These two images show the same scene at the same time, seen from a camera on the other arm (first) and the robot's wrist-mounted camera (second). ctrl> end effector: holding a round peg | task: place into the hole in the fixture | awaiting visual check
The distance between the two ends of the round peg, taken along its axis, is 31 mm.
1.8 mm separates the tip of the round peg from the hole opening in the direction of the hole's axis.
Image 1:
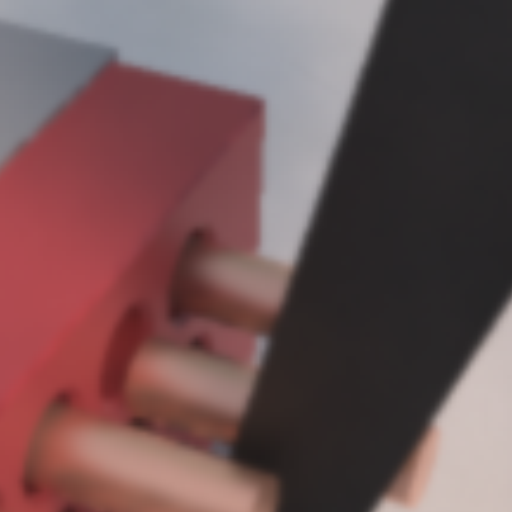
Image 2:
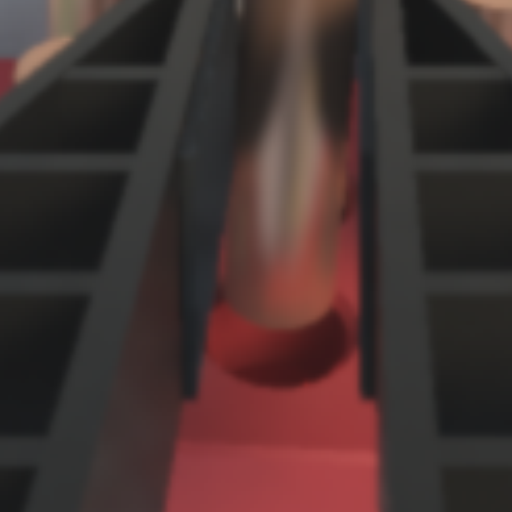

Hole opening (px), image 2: (278, 326)
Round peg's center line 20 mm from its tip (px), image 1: (322, 434)
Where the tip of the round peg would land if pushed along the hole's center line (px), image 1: (128, 369)
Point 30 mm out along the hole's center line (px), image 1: (402, 445)
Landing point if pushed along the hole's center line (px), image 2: (277, 306)
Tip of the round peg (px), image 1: (143, 374)
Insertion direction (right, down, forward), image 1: [-0.88, -0.27, 0.40]
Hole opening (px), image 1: (127, 355)
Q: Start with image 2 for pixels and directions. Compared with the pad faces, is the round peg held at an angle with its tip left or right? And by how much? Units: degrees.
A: 4 deg left
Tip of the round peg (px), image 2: (278, 288)
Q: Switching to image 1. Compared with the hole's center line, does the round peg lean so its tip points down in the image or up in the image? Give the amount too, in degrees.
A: 0 deg
